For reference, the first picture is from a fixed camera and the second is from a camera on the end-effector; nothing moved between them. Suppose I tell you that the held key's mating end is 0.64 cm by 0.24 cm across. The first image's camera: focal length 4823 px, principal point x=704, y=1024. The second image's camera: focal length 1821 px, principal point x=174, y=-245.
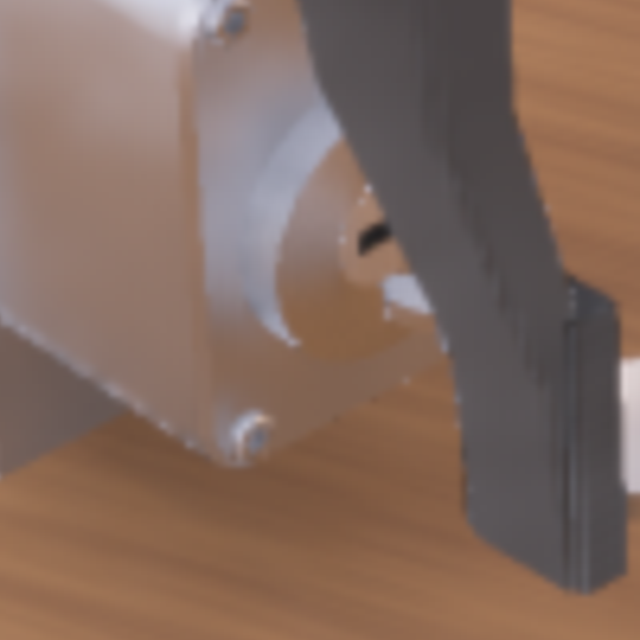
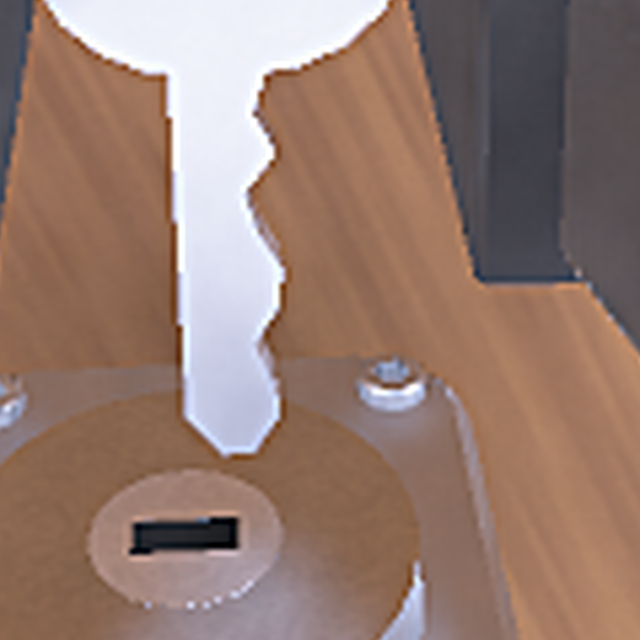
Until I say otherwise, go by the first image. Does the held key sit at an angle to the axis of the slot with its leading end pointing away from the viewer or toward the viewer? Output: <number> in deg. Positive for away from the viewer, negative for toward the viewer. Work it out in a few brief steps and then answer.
Leading end at x=389, y=287
30 mm back along its center line: x=586, y=401
If it were straight, that would be at x=591, y=413
The difference has a component of 10.4 px toward the viewer
At about 5.81 px/mm, that's 10.4 / 5.81 = 1.8 mm
Its rear end leans asin(1.8 / 30) = 3° that way, so its leading end points away from the viewer
Final answer: 3
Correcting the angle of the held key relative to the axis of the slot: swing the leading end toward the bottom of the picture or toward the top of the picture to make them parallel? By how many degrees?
2° up
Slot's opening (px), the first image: x=384, y=231
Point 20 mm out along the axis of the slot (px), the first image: x=516, y=313
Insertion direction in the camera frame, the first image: [-0.71, -0.50, 0.50]
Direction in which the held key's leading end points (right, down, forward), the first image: [-0.69, -0.46, 0.56]
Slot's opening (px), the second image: x=185, y=535
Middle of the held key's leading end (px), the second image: x=237, y=441
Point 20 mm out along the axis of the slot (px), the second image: x=164, y=267
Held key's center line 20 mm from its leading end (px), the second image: x=227, y=180
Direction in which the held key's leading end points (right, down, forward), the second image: [0.04, 0.93, 0.36]
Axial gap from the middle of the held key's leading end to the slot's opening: 4.9 mm
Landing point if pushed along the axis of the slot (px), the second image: x=241, y=503
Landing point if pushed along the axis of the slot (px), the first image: x=358, y=267
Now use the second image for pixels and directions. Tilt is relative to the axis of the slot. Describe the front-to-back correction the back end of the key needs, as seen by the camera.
Leaning away from the camera
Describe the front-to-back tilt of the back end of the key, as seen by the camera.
Leaning toward the camera
